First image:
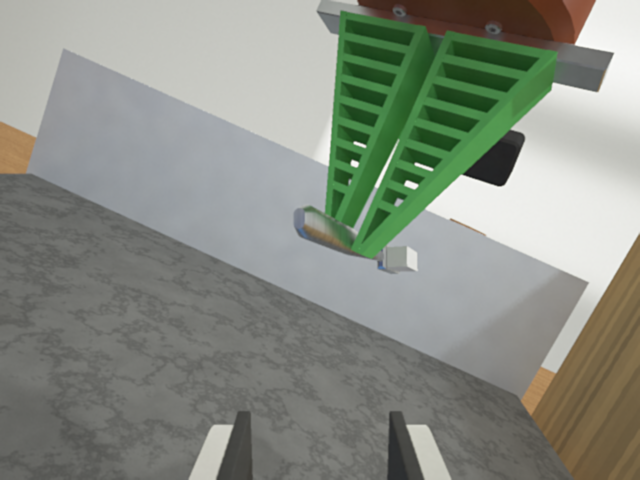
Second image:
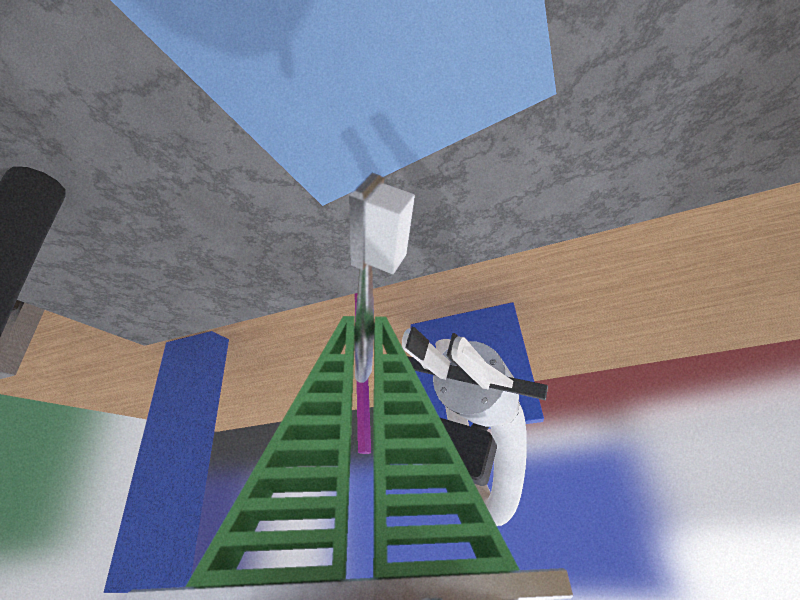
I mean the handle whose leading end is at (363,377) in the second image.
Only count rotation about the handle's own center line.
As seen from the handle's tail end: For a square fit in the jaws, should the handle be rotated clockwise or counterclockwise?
Counterclockwise
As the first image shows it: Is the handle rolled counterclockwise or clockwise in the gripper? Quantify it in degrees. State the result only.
27.2 degrees counterclockwise
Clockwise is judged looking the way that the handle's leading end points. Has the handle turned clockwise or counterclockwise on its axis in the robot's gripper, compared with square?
Clockwise
